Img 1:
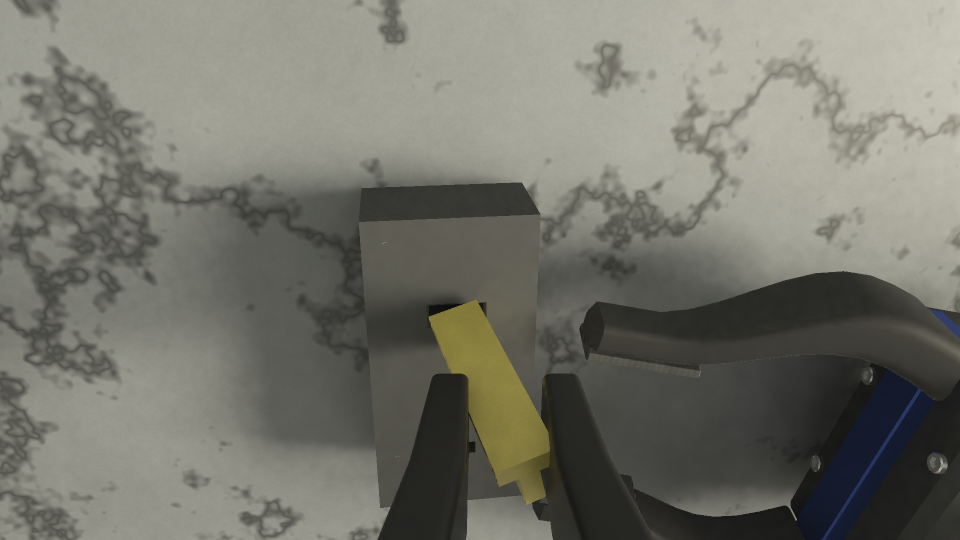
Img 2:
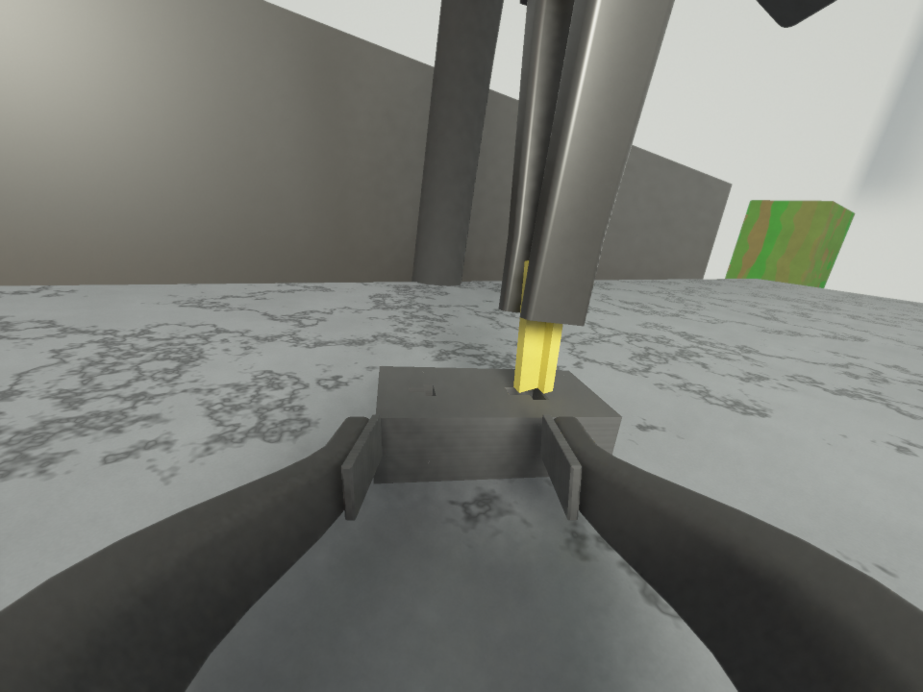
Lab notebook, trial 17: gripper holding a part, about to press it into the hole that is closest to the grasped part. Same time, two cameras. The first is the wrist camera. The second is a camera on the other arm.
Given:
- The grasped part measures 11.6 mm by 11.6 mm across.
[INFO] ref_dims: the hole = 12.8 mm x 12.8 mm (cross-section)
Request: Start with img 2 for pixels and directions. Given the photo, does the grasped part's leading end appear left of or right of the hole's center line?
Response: Right
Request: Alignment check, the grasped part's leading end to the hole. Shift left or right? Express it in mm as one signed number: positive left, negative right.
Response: 1.6
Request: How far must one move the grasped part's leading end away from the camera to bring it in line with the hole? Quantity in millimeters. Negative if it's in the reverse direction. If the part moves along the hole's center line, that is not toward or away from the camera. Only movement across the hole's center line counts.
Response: -0.7
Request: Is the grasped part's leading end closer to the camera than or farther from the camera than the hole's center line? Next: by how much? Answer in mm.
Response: Farther, 0.7 mm
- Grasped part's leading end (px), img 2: [530, 386]
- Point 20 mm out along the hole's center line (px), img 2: [533, 339]
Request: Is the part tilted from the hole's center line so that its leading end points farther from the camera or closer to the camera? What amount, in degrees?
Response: Farther, 13 degrees
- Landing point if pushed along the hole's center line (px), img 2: [529, 391]
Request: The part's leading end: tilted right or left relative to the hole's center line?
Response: Right
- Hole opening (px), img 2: [524, 391]
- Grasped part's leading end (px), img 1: [457, 327]
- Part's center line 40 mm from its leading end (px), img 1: [517, 452]
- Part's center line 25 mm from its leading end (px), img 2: [537, 325]
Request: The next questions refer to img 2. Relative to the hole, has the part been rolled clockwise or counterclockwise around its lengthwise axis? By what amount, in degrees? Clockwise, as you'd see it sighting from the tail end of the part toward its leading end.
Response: Counterclockwise, 14 degrees
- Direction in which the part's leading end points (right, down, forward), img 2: [0.00, 0.86, 0.50]
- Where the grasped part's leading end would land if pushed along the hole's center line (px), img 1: [457, 322]
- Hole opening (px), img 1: [456, 329]
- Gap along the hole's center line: 2.1 mm
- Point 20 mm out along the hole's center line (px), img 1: [466, 376]
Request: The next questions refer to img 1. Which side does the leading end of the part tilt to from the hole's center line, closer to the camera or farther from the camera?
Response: Closer
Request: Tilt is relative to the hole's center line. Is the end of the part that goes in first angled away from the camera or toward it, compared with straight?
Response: toward
